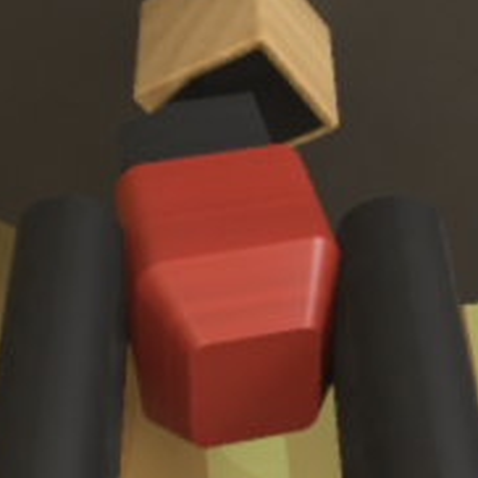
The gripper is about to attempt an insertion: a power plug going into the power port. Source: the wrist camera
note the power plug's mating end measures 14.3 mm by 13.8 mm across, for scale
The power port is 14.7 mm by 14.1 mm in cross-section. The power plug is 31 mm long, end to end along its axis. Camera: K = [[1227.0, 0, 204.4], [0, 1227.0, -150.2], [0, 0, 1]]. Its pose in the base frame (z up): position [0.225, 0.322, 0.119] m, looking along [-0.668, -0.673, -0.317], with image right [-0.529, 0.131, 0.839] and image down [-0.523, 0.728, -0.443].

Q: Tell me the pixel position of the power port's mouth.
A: (236, 112)
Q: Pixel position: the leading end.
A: (185, 151)
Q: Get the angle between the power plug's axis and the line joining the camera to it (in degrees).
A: 41
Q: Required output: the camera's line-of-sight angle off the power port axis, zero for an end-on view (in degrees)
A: 46
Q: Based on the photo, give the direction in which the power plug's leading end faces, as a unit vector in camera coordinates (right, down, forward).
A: [-0.20, -0.43, 0.88]
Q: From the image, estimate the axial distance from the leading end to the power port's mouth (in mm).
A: 4.9
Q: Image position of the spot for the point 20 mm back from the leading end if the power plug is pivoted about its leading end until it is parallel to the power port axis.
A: (180, 314)
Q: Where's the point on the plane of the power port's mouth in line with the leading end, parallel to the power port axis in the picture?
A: (187, 117)
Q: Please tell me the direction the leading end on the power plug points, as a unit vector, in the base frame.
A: [-0.26, -0.93, -0.26]
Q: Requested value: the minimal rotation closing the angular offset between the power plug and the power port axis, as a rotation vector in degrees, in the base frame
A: [-15, 4, 0]
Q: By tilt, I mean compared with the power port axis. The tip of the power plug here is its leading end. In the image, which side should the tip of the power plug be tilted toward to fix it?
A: Right
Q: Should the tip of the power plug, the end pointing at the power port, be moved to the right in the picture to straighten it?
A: Yes
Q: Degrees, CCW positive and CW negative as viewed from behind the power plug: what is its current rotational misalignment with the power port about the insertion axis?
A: -33°
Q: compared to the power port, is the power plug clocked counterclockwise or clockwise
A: clockwise
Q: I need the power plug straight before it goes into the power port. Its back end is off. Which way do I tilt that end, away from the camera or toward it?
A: Away from the camera.
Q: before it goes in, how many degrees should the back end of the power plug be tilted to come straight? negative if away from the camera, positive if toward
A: -9°
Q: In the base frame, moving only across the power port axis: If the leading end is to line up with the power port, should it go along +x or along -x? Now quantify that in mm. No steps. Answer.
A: 2.2 mm -x
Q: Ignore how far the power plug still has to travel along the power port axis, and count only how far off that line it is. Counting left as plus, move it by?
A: -5.5 mm
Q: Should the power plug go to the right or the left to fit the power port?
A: It should go to the right.
